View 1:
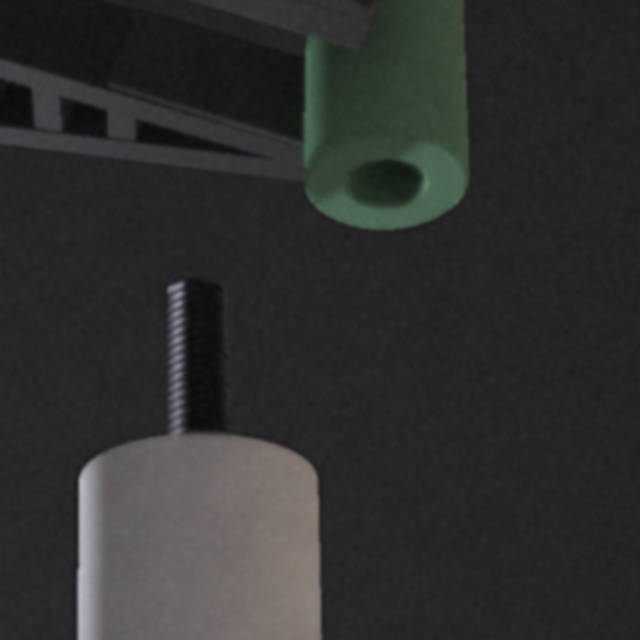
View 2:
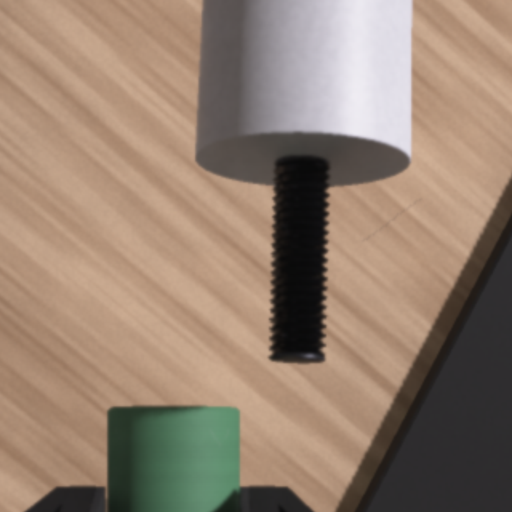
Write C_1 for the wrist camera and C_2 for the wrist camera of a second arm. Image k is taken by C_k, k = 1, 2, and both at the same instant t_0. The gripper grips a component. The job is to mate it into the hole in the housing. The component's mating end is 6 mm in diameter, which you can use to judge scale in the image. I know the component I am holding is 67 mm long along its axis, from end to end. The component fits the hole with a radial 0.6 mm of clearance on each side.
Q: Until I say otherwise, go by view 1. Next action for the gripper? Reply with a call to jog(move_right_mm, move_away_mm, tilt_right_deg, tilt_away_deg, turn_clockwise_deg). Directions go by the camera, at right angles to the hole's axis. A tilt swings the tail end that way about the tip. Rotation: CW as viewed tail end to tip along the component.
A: jog(17.7, -11.5, -2, -2, 0)
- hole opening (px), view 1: [386, 184]
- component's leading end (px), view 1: [197, 290]
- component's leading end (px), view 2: [296, 360]
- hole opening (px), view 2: [173, 407]
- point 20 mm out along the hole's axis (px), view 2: [174, 232]
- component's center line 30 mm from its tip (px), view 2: [304, 72]
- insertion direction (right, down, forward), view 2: [0.00, 1.00, -0.08]
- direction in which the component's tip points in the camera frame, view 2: [-0.04, 0.99, -0.12]
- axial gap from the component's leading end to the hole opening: 4 mm
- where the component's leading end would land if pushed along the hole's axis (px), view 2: [297, 403]
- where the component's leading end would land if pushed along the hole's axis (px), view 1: [199, 252]
